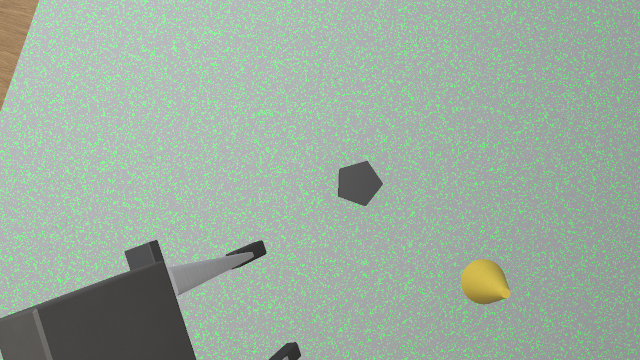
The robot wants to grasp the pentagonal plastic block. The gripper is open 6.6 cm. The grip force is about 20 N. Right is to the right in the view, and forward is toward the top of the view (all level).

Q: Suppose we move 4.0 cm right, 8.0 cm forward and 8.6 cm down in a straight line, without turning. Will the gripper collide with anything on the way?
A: No.
